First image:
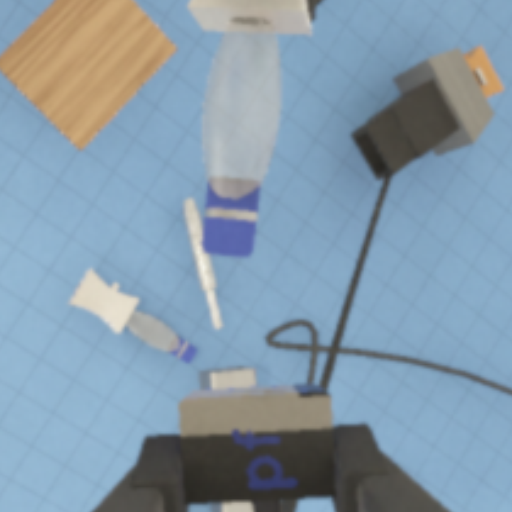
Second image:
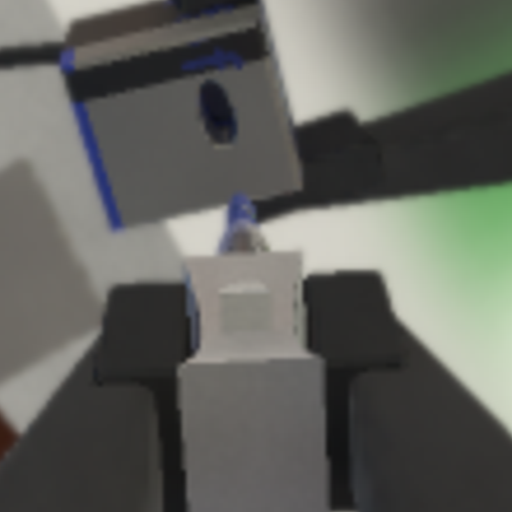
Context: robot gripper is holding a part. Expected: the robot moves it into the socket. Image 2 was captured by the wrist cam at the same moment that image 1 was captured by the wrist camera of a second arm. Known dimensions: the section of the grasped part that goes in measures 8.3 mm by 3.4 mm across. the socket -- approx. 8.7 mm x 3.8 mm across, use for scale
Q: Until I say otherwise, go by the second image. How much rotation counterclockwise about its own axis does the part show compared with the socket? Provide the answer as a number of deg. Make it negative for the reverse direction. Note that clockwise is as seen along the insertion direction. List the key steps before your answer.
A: Across its tip, its midline runs from (227, 226) to (254, 224)
Matched to the socket, that would run from (228, 228) to (254, 222)
So it's rolled about 11° clockwise
So: -11

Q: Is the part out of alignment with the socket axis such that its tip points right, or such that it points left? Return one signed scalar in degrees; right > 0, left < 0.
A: 0

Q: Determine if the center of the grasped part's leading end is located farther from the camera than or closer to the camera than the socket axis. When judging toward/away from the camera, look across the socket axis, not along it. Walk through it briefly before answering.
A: The second image: tip at (241, 225), socket at (216, 115)
The first image: tip at (226, 255), socket at (260, 391)
Let g be the gap along the axis, d the offset away from the second image's camera, and s the offset to the right in the second image
s ≈ 2.6 mm
In the second image it looks 11.9 mm out along the axis: 0.4 g + 0.92 d - 0.02 s = 11.9
In the first image it looks 21.2 mm out along the axis: 1.0 g + 0.01 d - 0.06 s = 21.2
Solving: g = 21.3 mm, d = 3.7 mm
So: Farther

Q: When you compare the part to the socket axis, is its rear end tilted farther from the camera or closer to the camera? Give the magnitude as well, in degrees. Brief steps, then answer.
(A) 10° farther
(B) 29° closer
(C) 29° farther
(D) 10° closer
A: If it were straight, the part would be seen about 28° from end-on
It's seen about 18° from end-on
Its rear end leans 28 - 18 = 10° closer to the camera, so its tip points farther from the camera
So: D
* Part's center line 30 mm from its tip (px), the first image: (248, 51)
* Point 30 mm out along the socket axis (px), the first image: (250, 198)
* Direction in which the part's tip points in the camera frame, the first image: [-0.11, 0.99, 0.13]
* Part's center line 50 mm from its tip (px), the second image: (253, 420)
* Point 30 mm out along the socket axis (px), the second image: (216, 233)
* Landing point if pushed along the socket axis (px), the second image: (238, 142)
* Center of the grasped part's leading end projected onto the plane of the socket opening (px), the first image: (234, 393)
